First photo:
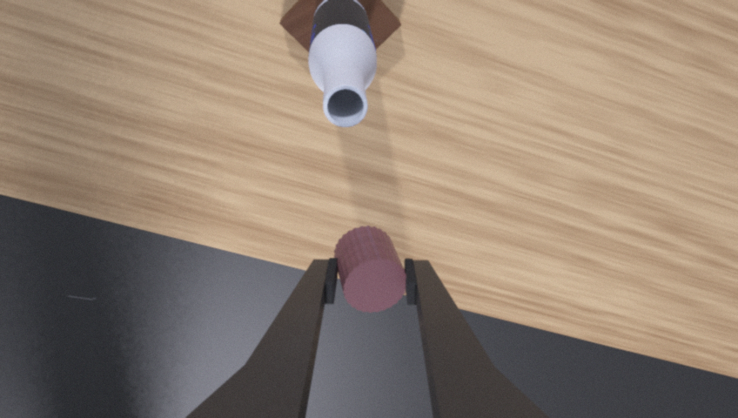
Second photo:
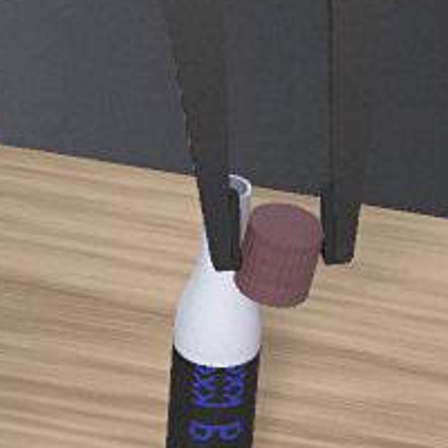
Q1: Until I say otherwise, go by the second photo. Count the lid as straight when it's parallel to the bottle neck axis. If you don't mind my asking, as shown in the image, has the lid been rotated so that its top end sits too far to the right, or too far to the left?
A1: Its top end sits 8.3° too far to the right.
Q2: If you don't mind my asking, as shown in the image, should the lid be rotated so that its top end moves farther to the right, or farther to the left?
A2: Its top end should move 8.3° farther to the left.
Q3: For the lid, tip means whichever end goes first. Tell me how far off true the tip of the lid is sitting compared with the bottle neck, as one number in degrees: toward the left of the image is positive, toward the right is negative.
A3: 8.3°
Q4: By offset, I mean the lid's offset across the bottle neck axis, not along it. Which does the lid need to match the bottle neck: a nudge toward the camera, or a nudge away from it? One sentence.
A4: It needs a nudge away from the camera.
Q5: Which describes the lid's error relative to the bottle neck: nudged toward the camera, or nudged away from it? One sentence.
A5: It's nudged toward the camera.
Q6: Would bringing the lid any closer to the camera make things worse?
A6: Yes
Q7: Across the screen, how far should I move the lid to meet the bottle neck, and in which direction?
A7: 10.7 mm to the left
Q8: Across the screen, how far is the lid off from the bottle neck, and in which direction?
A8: 10.7 mm to the right
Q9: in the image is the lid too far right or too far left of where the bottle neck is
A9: too far right
